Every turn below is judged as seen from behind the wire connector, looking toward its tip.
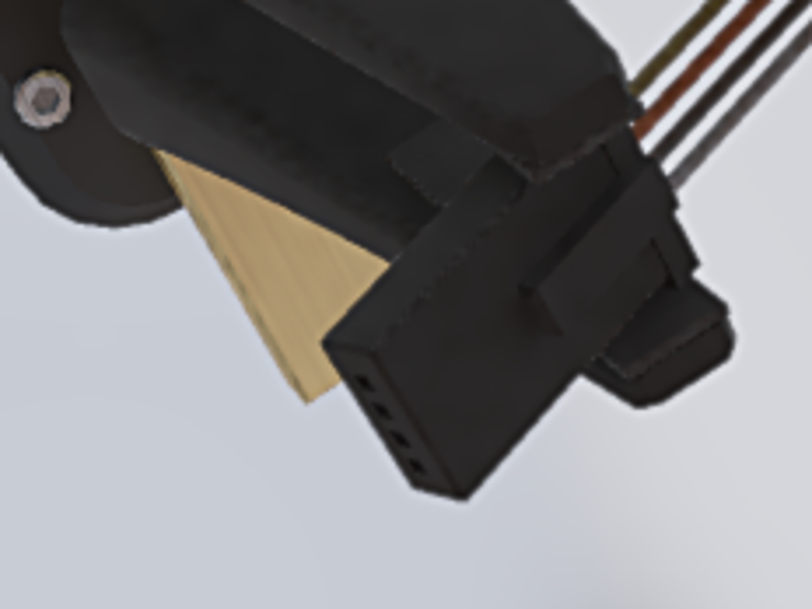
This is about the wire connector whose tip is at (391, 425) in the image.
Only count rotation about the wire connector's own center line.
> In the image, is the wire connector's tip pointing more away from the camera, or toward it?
toward

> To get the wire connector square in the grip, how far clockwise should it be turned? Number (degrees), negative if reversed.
-5

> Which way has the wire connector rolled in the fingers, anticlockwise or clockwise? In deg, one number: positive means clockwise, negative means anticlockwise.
+5
